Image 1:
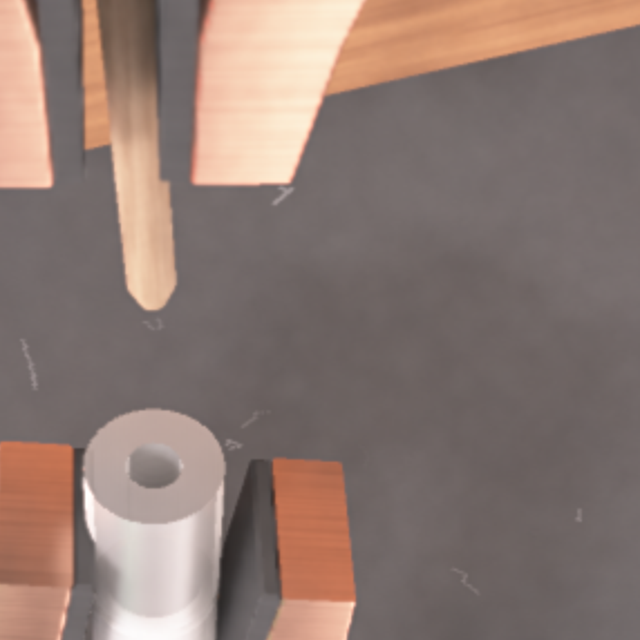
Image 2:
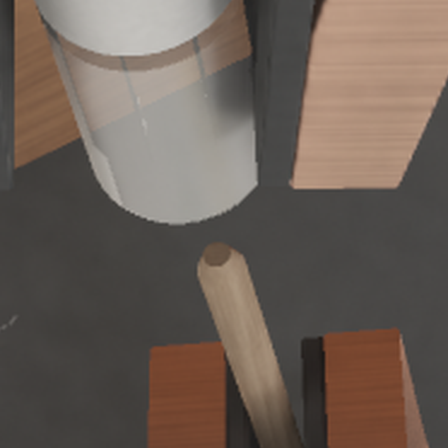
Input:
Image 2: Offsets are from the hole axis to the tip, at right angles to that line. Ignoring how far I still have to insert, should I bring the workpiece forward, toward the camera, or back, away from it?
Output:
I should bring it forward.

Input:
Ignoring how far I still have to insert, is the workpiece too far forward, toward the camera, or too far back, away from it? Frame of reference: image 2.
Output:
It's too far back.

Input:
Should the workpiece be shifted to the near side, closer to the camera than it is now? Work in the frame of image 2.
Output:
Yes

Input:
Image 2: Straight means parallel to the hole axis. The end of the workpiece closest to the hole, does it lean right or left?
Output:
It leans left.

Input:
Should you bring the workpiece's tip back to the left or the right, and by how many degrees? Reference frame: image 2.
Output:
The right, 2°

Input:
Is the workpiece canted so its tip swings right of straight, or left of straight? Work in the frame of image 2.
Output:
Left

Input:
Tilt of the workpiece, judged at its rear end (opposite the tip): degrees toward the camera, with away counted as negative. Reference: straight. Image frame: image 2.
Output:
4°

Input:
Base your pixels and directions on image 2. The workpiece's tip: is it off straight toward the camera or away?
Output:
Away, by 4°.

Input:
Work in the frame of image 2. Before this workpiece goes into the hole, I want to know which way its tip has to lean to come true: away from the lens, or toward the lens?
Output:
Toward the lens
